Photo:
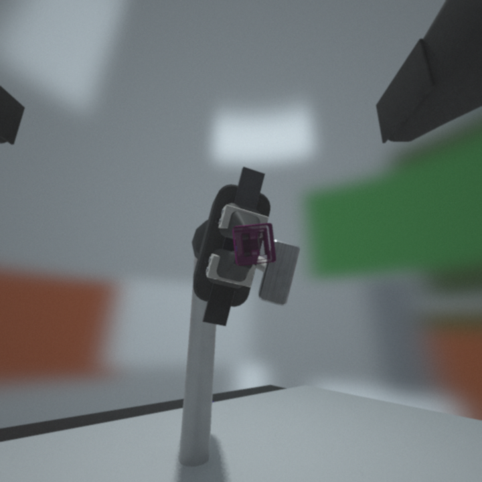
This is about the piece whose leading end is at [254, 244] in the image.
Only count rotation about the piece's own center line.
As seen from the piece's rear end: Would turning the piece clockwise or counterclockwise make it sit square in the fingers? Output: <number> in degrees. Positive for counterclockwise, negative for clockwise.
+20.6

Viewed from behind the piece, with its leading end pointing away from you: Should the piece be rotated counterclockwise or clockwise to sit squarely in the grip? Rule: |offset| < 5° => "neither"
Counterclockwise

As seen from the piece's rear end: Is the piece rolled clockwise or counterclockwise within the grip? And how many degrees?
Clockwise, 20.6°

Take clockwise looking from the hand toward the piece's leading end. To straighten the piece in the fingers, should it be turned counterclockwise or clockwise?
Counterclockwise
